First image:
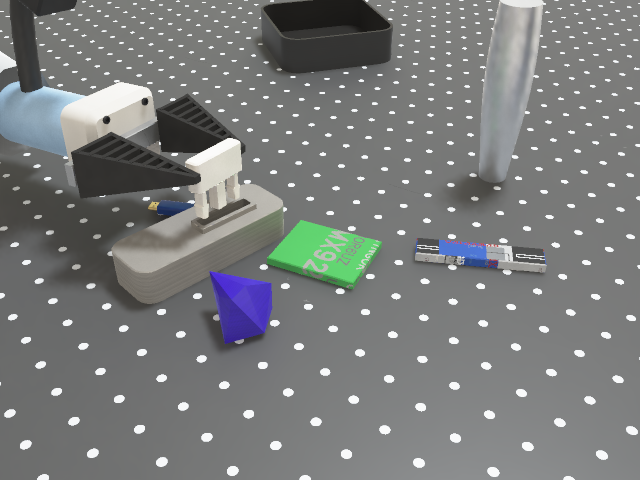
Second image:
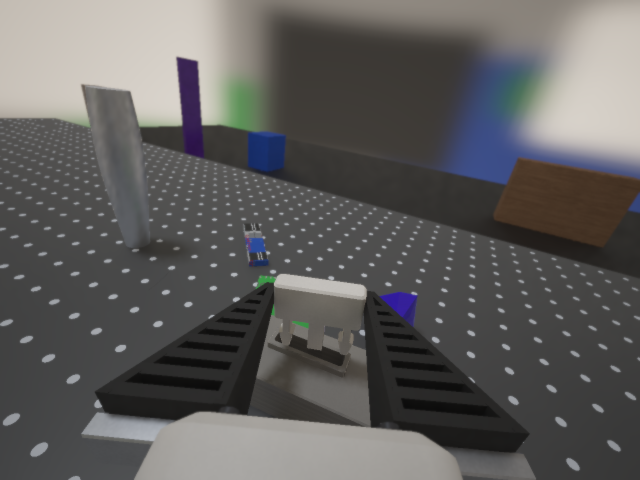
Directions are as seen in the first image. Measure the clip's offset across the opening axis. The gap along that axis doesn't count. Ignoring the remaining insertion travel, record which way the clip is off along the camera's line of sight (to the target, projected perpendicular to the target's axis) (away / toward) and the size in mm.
Toward, 1 mm
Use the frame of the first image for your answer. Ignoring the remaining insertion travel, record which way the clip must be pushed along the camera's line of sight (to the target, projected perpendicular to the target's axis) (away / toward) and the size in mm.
Away, 1 mm
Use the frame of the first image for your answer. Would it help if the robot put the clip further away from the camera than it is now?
Yes
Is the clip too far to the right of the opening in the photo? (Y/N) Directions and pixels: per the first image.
N
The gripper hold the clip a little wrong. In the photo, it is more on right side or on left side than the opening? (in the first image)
Left side
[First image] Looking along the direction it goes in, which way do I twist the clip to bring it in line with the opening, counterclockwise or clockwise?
Twist it 13° clockwise.
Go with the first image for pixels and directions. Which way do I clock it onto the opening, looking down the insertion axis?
Clockwise
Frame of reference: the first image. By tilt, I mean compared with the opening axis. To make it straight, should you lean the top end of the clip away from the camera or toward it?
toward
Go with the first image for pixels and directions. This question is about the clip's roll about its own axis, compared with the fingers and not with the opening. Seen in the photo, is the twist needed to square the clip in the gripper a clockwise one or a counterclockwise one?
It's a counterclockwise twist.
